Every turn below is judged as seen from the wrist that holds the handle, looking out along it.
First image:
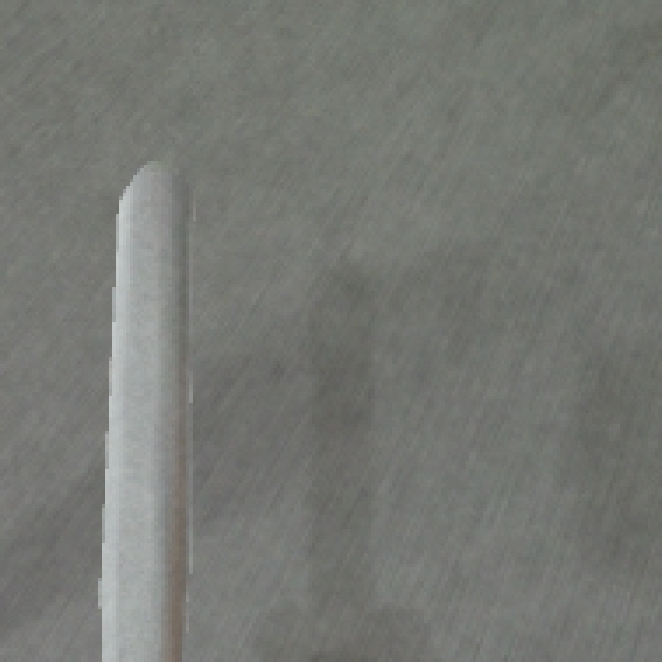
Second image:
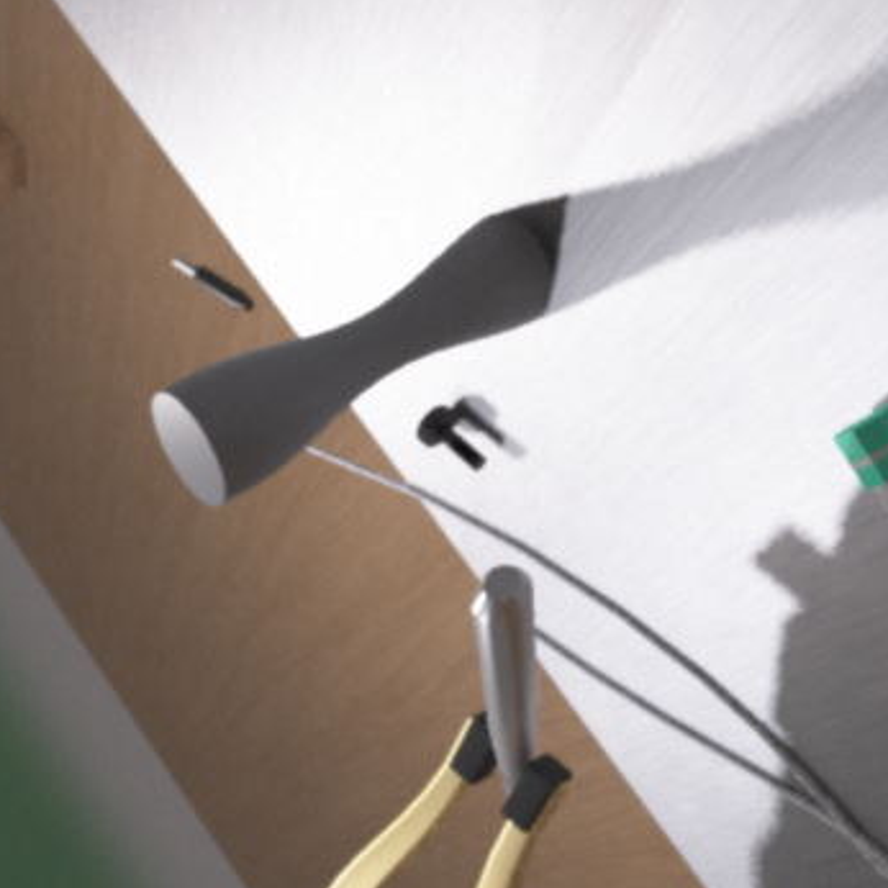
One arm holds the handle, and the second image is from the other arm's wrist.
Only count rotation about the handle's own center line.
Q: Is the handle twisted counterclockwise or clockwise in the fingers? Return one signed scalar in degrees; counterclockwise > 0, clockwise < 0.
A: -21.6

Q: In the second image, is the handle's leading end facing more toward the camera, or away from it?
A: Toward

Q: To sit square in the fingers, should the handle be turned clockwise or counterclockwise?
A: Counterclockwise
